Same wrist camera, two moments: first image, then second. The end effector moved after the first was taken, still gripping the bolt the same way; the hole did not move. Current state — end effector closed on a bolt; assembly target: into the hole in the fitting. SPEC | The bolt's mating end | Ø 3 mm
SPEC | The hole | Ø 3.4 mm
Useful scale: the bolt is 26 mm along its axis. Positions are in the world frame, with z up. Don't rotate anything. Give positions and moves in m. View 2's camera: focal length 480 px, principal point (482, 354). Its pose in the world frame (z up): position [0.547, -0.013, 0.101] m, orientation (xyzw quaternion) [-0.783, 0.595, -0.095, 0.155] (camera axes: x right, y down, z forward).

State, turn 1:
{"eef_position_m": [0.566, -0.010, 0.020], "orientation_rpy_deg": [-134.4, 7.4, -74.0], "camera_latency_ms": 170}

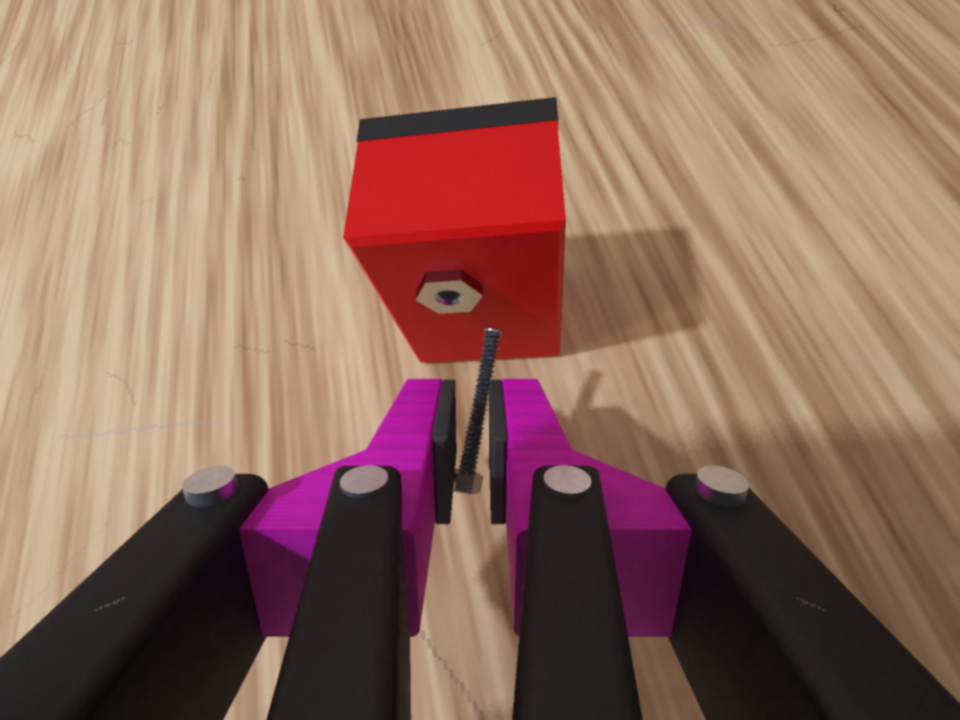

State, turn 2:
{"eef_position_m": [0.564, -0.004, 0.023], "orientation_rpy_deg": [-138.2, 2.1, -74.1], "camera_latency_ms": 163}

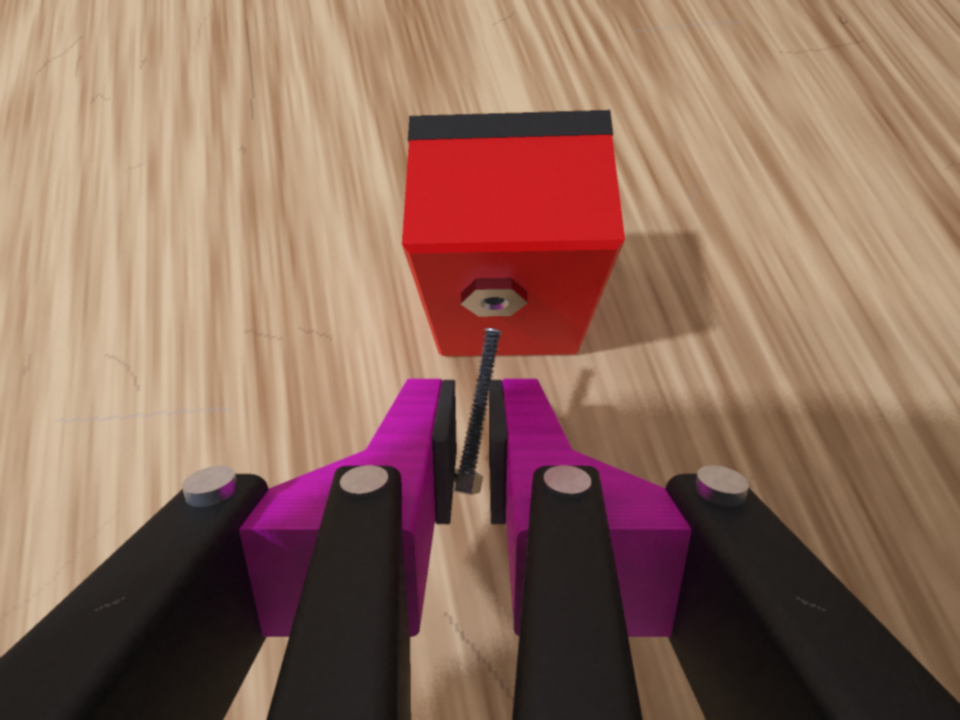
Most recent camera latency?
163 ms
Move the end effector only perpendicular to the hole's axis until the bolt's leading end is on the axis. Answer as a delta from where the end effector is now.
[0.000, 0.000, 0.000]
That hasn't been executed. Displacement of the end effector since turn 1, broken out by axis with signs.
[-0.002, 0.006, 0.003]
